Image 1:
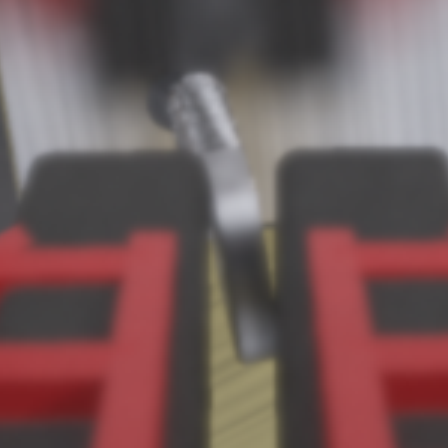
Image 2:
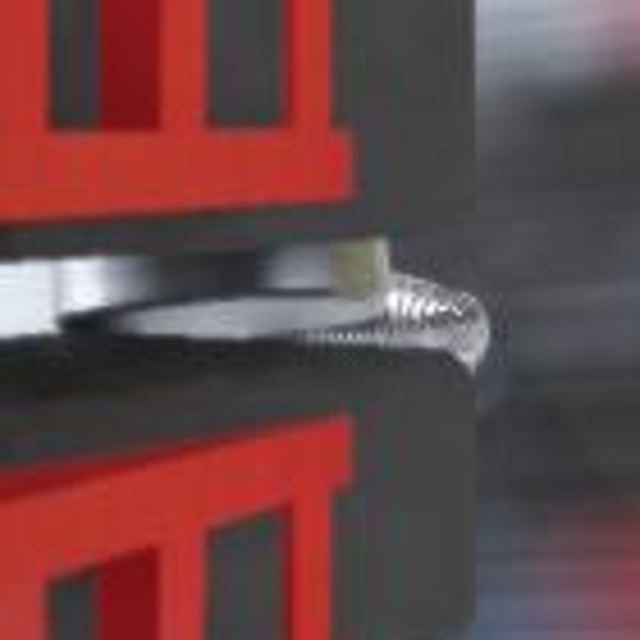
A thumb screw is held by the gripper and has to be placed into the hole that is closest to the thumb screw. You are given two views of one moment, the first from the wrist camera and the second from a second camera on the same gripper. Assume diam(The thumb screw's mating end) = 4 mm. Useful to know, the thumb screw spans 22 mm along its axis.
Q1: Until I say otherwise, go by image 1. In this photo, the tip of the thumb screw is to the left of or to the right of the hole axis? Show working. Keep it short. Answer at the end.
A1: Tip at (196, 99), hole at (180, 102)
Gap along the axis ≈ 0.4 mm
Pushed straight in, it lands at (196, 96)
Its miss has a component of 15.7 px to the right
Scale that way ≈ 14.83 px/mm
Offset = 15.7 / 14.83 = 1.1 mm
Answer: right

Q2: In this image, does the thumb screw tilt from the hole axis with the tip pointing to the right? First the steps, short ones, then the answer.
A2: Tip at (196, 99)
20 mm back along its center line: (244, 275)
If it were straight, that would be at (204, 272)
The difference has a component of 39.8 px to the right
At about 18.19 px/mm, that's 39.8 / 18.19 = 2.2 mm
Its tail end leans asin(2.2 / 20) = 6° that way, so its tip points to the left
Answer: no

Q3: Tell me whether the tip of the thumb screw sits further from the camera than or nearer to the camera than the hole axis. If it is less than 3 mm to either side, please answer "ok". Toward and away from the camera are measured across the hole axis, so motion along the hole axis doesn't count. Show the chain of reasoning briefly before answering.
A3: Image 1: tip at (196, 99), hole at (180, 102)
Image 2: tip at (445, 336), hole at (459, 363)
Let g be the gap along the axis, d the offset away from image 1's camera, and s the offset to the right in image 1
s ≈ 1.1 mm
In image 1 it looks -0.2 mm out along the axis: 0.47 g + 0.88 d - 0.01 s = -0.2
In image 2 it looks 0.5 mm out along the axis: 0.46 g - 0.89 d - 0.06 s = 0.5
Solving: g = 0.4 mm, d = -0.4 mm
Answer: ok

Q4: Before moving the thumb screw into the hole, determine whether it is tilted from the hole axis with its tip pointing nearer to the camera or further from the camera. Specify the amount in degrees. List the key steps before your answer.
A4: If it were straight, the thumb screw would be seen about 28° from end-on
It's seen about 30° from end-on
Its tail end leans 30 - 28 = 2° further from the camera, so its tip points nearer to the camera
Answer: 2 degrees nearer

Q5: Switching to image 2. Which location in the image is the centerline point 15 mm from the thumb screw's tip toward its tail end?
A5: (262, 296)

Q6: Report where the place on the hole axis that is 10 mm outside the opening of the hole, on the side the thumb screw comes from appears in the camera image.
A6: (335, 368)

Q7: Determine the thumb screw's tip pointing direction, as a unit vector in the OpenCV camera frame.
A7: [0.51, 0.16, 0.84]

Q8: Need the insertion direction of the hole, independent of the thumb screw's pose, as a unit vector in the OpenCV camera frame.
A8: [0.53, 0.06, 0.84]

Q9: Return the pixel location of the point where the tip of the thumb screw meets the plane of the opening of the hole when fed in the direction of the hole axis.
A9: (450, 336)
